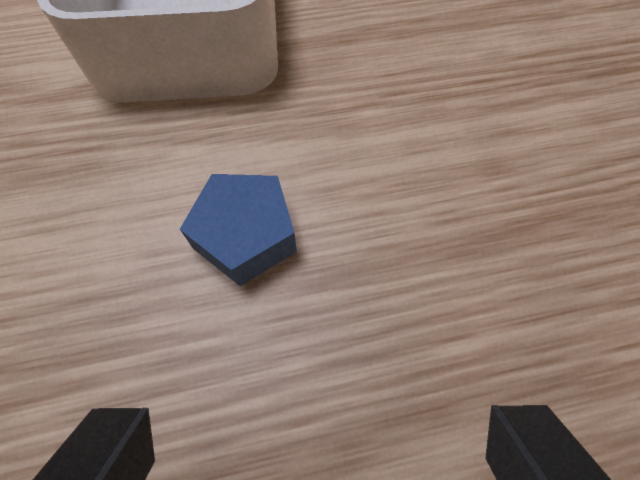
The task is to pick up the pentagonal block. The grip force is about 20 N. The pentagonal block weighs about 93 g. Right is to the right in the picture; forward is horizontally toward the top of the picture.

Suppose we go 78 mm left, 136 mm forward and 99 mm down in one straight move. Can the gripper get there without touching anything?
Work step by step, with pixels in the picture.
Path of the gripper's tip: (320, 432) to (201, 205)
Height above the table: 127 mm to 28 mm
After 172 mm, a finger hits the pentagonal block at (283, 225).
Answer: No
